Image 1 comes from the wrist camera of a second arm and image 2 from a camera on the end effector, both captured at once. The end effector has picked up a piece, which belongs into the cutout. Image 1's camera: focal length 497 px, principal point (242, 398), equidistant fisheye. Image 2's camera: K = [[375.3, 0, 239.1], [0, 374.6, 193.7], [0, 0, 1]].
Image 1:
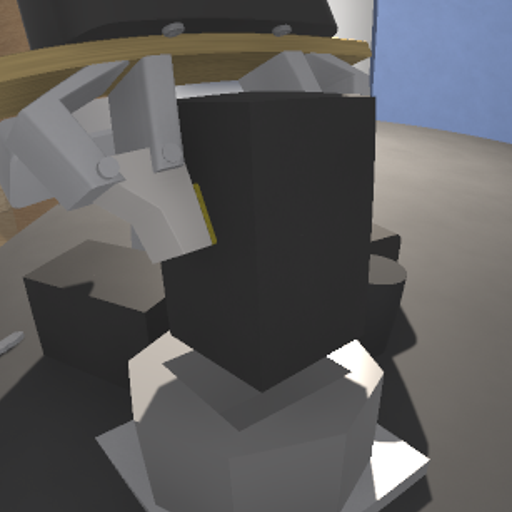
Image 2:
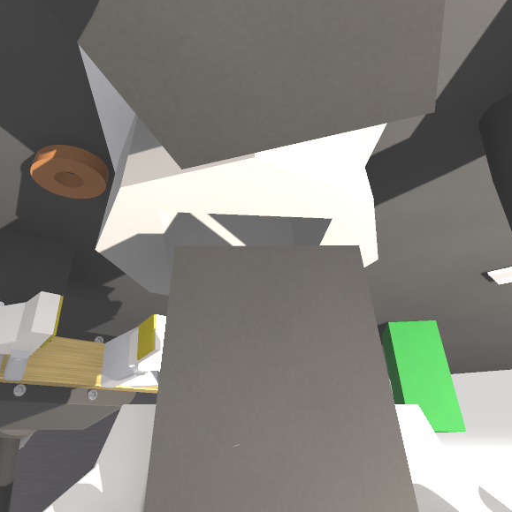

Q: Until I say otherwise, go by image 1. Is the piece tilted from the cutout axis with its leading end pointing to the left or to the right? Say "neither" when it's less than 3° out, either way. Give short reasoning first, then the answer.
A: Leading end at (266, 334)
50 mm back along its center line: (260, 162)
If it were straight, that would be at (260, 162)
The difference has a component of 0.0 px to the right
At about 4.02 px/mm, that's 0.0 / 4.02 = 0.0 mm
Its rear end leans asin(0.0 / 50) = 0° that way
Final answer: neither
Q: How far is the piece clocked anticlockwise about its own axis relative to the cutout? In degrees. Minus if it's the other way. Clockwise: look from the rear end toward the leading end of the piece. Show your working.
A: Across its leading end, its midline runs from (211, 361) to (313, 311)
Matched to the cutout, that would run from (208, 358) to (316, 313)
So it's rolled about 4° anticlockwise
Final answer: +4
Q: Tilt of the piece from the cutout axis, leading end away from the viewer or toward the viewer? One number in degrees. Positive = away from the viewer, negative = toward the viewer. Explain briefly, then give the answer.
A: If it were straight, the piece would be seen about 60° from end-on
It's seen about 60° from end-on
Its rear end leans 60 - 60 = 0°
Final answer: 0
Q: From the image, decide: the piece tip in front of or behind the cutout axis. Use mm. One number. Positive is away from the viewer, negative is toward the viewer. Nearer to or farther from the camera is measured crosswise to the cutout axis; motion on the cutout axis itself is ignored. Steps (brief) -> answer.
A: Image 1: leading end at (266, 334), cutout at (254, 367)
Image 2: leading end at (262, 284), cutout at (240, 256)
Let g be the gap along the axis, d the offset away from image 1's camera, and s the offset to the right in image 1
s ≈ 3.9 mm
In image 1 it looks 9.5 mm out along the axis: 0.83 g + 0.56 d - 0.01 s = 9.5
In image 2 it looks 7.3 mm out along the axis: 0.88 g - 0.36 d + 0.31 s = 7.3
Solving: g = 8.6 mm, d = 4.2 mm
Final answer: +4.2
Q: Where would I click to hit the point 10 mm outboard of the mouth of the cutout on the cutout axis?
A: (253, 337)
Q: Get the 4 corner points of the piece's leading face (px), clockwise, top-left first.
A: (170, 335), (269, 292), (363, 334), (261, 393)
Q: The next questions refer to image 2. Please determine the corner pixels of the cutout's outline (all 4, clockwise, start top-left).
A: (159, 211), (332, 218), (298, 288), (171, 284)
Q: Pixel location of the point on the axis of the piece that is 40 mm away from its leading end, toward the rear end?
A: (270, 474)
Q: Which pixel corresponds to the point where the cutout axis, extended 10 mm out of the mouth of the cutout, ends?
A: (240, 290)
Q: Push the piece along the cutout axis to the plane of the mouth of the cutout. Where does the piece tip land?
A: (261, 255)
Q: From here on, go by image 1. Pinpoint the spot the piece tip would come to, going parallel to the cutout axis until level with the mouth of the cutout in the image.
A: (267, 358)
